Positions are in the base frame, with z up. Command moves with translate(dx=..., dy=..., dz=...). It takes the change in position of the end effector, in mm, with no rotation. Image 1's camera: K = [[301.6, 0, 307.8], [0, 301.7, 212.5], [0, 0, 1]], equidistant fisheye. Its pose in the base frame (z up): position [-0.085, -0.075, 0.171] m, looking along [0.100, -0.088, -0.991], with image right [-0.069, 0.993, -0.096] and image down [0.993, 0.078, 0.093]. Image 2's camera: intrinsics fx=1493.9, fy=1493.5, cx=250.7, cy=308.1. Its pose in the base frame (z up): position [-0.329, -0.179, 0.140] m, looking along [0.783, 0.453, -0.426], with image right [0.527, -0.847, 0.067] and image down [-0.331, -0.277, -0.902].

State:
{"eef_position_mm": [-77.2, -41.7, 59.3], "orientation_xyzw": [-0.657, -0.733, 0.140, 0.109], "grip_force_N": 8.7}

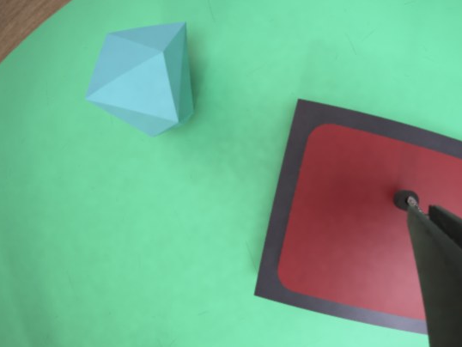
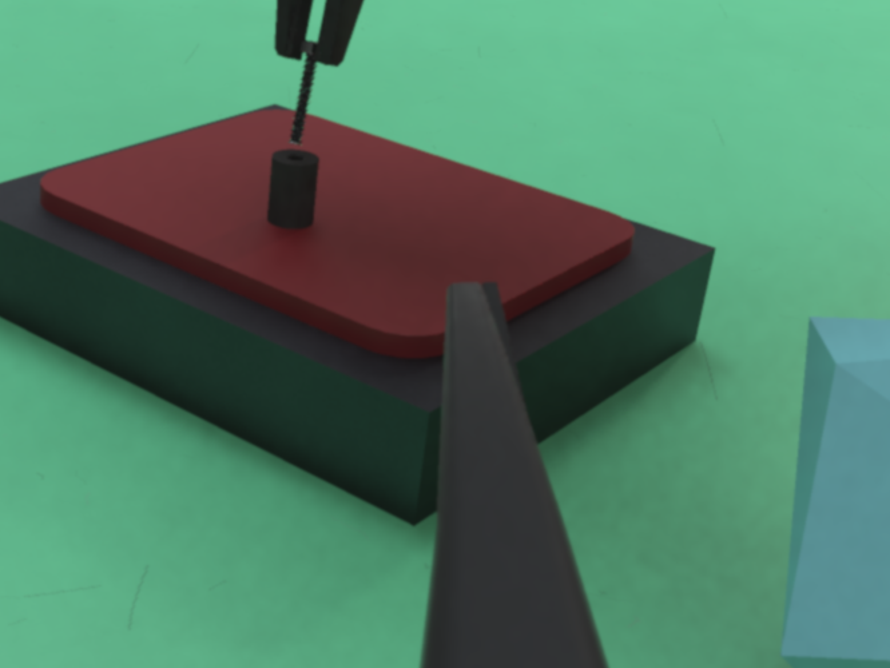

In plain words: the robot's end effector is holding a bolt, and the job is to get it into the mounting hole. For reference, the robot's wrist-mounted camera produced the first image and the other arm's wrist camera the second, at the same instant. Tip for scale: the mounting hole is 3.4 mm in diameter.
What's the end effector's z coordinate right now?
59.3 mm
